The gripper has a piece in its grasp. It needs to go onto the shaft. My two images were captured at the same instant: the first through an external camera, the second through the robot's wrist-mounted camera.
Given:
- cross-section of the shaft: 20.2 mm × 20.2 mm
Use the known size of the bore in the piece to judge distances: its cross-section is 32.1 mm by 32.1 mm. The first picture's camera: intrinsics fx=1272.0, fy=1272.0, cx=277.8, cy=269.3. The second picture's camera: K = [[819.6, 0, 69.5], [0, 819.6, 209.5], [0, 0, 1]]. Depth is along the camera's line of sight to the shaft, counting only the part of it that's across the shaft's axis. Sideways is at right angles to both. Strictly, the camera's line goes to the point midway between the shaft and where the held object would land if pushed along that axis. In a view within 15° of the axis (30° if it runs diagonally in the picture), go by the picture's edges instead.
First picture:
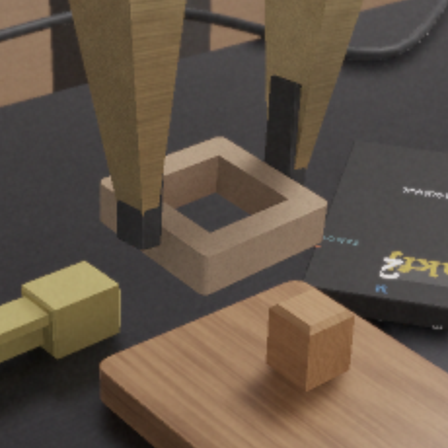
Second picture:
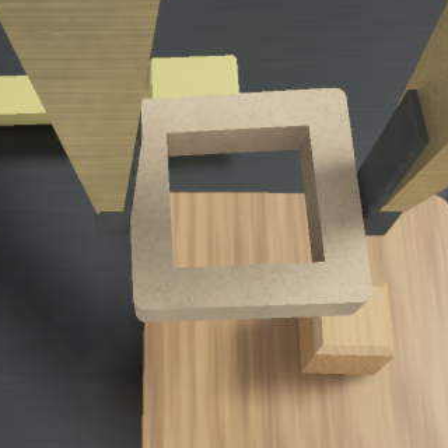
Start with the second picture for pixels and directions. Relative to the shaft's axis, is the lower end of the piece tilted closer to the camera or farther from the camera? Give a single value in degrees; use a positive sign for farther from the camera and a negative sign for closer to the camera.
4

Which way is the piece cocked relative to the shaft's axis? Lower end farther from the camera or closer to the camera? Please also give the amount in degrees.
Farther, 4 deg

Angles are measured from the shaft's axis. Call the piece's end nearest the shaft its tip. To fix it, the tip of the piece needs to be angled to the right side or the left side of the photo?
It needs to be angled to the right side.

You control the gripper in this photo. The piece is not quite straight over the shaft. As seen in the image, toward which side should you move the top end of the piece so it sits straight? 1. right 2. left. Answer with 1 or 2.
2

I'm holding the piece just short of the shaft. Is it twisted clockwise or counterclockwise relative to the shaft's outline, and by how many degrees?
Counterclockwise, 3 degrees.

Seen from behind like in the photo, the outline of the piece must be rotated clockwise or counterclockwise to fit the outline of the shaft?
clockwise

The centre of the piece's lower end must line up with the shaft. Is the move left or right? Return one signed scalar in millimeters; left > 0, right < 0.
-35.3

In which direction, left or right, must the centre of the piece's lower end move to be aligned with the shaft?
Right
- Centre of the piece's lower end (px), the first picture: (211, 230)
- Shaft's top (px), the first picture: (312, 306)
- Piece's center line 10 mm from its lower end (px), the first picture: (213, 202)
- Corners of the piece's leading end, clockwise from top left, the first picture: (96, 219), (217, 172), (325, 241), (203, 297)
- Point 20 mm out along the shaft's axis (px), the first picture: (316, 254)
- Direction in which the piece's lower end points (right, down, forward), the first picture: [-0.10, 0.82, 0.57]
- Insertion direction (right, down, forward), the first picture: [-0.05, 0.85, 0.52]
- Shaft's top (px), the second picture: (352, 315)
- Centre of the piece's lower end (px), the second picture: (237, 215)
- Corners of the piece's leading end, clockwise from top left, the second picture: (128, 125), (333, 113), (359, 315), (135, 322)
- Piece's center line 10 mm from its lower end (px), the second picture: (241, 200)
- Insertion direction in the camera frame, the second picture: [0.10, 0.40, 0.91]
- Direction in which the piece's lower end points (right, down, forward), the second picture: [0.11, 0.33, 0.94]
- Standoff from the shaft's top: 33.3 mm
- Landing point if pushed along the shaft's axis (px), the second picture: (227, 262)
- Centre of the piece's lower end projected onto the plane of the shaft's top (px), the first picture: (208, 320)

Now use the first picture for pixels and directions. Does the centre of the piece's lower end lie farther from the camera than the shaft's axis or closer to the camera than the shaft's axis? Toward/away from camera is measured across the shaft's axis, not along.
Closer
